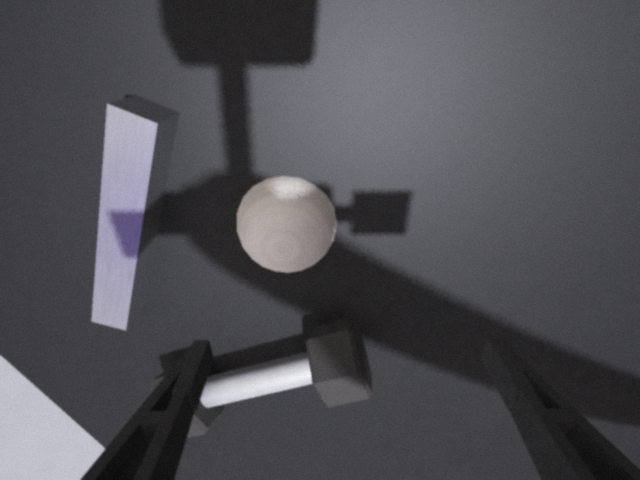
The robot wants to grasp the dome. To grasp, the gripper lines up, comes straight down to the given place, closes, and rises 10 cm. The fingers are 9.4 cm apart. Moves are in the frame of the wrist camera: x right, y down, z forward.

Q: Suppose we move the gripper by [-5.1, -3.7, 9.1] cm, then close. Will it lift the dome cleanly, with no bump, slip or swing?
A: No.

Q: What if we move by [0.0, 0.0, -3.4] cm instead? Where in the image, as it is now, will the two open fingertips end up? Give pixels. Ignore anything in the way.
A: [164, 396] and [554, 394]
